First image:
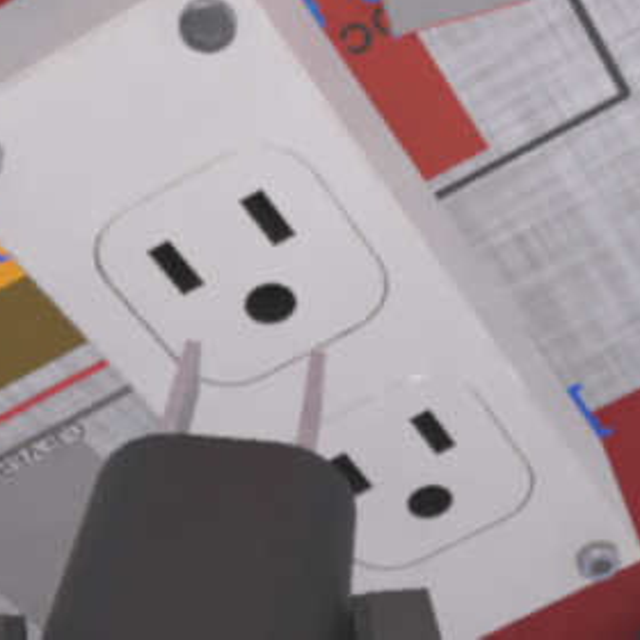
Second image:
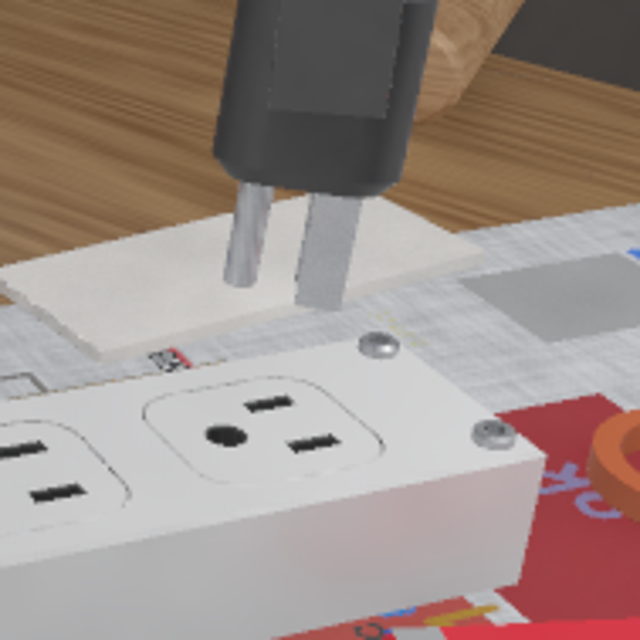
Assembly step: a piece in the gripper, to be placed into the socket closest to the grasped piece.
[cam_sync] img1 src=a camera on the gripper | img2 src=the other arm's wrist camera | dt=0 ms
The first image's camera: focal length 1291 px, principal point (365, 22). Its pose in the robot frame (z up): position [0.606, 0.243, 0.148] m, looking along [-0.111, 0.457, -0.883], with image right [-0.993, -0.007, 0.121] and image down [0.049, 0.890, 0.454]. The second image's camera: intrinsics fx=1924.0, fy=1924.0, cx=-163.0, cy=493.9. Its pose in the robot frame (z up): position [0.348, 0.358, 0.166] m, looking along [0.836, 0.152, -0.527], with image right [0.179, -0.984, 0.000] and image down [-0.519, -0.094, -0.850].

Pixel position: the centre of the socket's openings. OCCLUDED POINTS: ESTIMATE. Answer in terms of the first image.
(244, 271)

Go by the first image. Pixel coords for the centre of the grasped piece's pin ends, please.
(254, 408)

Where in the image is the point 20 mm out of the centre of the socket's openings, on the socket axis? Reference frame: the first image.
(252, 390)

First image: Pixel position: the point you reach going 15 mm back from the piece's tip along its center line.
(232, 515)

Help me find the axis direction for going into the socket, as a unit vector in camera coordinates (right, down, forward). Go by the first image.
[-0.12, -0.45, 0.88]

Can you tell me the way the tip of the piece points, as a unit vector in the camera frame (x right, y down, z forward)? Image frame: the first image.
[0.06, -0.39, 0.92]

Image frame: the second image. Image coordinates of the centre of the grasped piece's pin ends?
(279, 291)

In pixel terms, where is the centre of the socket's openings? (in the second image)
(260, 428)

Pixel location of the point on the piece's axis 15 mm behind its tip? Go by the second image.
(299, 188)

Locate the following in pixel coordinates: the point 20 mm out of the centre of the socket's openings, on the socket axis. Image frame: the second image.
(277, 308)

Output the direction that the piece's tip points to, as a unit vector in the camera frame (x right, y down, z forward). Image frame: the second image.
[-0.10, 0.92, 0.38]

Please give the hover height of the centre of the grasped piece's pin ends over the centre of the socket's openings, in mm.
22.8

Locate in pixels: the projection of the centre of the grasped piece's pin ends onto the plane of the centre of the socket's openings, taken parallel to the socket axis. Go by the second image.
(261, 429)

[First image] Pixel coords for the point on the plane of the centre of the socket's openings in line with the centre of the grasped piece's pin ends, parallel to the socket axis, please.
(245, 271)

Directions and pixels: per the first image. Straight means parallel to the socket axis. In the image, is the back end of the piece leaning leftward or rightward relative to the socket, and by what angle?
Leftward, 10°

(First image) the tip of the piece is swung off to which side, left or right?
right

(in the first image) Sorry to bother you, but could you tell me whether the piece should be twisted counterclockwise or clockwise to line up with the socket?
Counterclockwise

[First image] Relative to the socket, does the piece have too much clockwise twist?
Yes.

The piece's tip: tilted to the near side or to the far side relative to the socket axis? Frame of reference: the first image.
Far side

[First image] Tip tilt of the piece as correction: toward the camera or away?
As correction, the tip should be tilted 4° toward the camera.
